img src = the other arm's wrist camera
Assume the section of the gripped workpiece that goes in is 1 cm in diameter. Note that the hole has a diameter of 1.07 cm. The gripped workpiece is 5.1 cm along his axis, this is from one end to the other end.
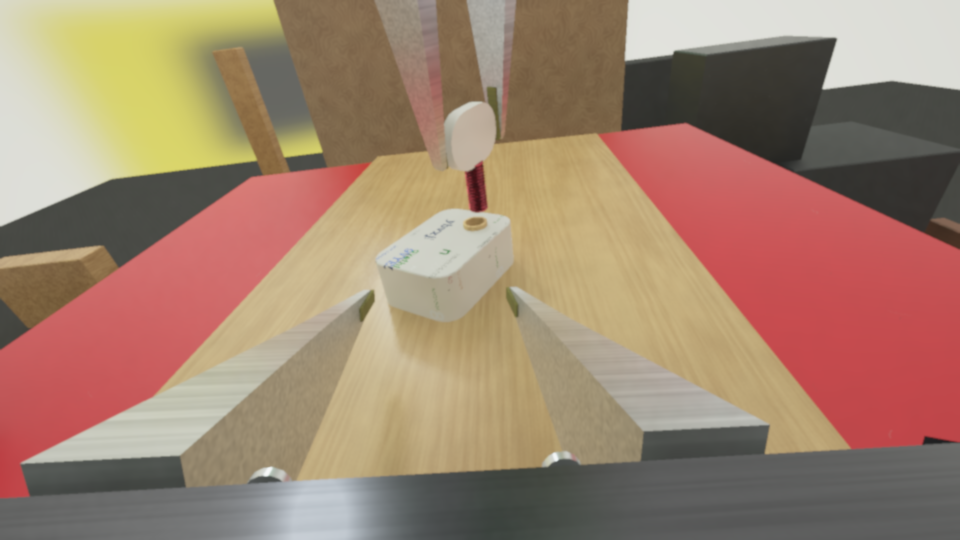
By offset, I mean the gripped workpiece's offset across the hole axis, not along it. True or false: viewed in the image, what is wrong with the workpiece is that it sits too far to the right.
True
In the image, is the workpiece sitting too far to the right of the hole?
Yes
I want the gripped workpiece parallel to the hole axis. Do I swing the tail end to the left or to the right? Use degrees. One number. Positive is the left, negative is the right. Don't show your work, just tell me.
0
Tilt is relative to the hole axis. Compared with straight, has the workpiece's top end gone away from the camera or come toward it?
Toward
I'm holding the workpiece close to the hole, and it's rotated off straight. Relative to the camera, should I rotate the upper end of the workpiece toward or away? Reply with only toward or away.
away
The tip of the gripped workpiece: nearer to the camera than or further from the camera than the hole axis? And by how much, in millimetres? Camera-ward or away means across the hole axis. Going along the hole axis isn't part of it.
3.8 mm nearer
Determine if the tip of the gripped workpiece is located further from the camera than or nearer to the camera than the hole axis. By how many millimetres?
3.8 mm nearer
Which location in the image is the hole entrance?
(474, 221)
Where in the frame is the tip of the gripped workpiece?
(478, 208)
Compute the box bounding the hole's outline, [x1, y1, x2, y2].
[465, 217, 484, 225]
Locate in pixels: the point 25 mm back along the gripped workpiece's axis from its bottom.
(473, 162)
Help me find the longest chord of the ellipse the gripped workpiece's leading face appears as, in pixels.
18
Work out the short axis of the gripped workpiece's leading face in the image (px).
9
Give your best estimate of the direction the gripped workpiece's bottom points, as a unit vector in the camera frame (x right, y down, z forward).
[0.10, 0.80, 0.59]
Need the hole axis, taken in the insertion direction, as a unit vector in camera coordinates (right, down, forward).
[0.12, 0.85, 0.52]
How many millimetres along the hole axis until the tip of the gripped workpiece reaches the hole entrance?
8.8 mm
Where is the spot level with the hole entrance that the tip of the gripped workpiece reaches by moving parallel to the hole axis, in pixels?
(480, 223)
